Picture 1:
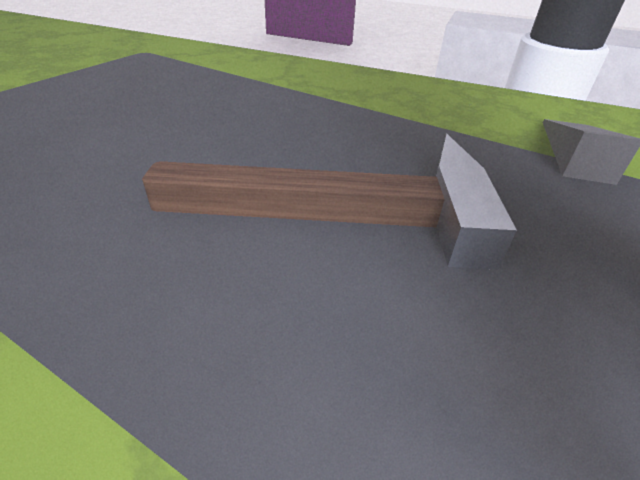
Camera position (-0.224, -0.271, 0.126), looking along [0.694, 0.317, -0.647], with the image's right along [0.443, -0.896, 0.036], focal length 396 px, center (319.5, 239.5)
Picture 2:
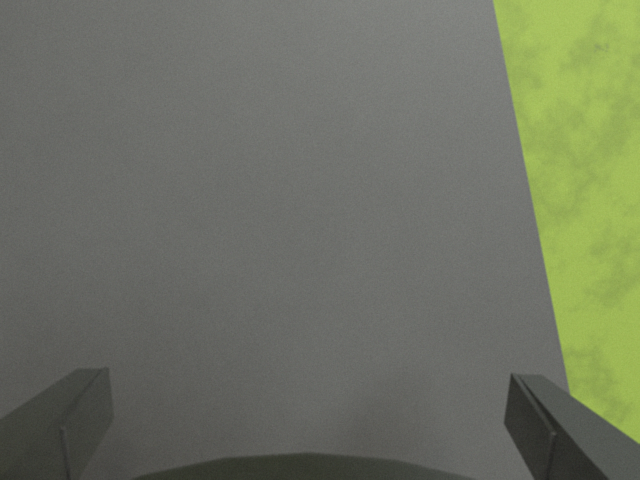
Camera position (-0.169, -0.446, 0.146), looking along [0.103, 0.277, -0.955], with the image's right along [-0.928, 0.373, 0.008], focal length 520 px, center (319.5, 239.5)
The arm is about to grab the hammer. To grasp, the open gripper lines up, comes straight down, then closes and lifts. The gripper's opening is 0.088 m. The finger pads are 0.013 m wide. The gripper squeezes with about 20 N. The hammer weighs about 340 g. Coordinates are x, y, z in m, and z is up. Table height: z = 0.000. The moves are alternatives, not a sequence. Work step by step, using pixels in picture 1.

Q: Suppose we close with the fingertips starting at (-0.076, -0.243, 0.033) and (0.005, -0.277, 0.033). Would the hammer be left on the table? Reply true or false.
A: Open fingertips: (405, 189) and (509, 135)
Their height above the table: 0.033 m
Way in: clear.
Between the pads: nothing. They close 0.010 m short of it.
Answer: true

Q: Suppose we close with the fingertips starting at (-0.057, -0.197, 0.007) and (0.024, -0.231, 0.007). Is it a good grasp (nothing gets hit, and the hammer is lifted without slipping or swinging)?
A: Open fingertips: (326, 190) and (426, 145)
Their height above the table: 0.007 m
Way in: a finger hits the hammer at (320, 170).
Answer: No.
